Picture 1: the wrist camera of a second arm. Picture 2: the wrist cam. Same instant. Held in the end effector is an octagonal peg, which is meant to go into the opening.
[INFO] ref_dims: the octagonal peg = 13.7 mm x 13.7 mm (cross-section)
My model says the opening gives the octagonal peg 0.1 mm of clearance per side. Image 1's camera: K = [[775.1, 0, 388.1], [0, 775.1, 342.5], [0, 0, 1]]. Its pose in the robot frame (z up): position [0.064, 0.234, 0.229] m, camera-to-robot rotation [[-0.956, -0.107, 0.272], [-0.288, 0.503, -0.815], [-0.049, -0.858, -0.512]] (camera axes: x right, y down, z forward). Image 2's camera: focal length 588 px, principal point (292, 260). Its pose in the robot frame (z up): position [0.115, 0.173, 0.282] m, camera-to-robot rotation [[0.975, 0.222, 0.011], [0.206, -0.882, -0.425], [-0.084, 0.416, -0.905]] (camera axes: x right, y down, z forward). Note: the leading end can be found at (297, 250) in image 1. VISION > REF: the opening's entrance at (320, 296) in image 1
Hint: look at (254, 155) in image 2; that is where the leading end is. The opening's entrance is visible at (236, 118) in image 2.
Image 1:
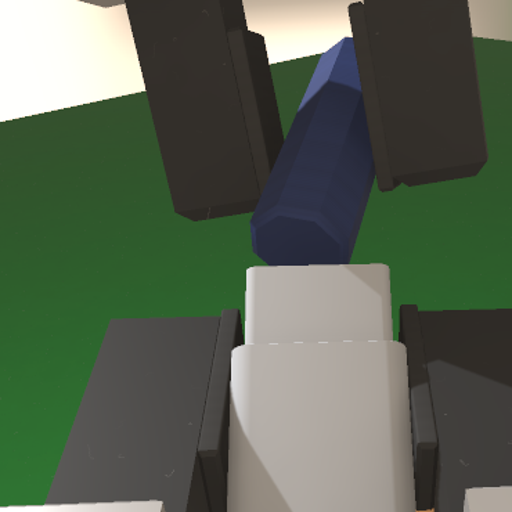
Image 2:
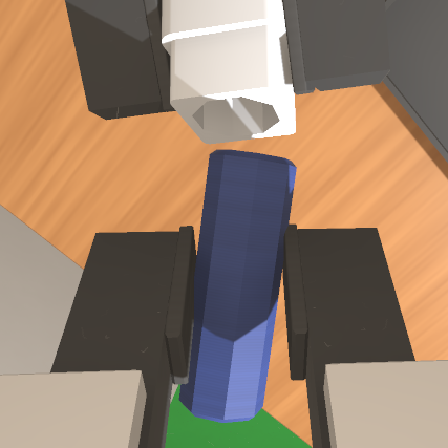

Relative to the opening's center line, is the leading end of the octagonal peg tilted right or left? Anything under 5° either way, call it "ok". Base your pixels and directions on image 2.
right
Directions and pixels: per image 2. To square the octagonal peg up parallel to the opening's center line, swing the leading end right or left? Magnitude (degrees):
left, 9°
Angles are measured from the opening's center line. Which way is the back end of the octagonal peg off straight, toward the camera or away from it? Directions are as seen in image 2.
Away from the camera, by 20°.
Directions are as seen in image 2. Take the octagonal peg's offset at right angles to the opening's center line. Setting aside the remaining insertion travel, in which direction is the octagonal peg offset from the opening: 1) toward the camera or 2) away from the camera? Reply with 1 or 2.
1
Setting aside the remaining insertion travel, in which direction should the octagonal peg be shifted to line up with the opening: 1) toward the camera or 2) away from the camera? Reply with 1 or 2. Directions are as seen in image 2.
2
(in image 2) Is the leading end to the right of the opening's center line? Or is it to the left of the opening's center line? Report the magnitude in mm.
right, 2.9 mm
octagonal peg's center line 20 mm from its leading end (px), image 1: (330, 160)
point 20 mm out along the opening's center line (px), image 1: (318, 170)
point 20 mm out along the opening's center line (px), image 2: (238, 230)
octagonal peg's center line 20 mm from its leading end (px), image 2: (238, 272)
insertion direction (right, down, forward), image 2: [-0.03, -0.97, 0.22]
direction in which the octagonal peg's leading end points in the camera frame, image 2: [0.14, -0.98, -0.10]
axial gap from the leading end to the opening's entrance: 7.1 mm
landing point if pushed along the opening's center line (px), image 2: (253, 116)
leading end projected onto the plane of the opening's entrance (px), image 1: (298, 297)
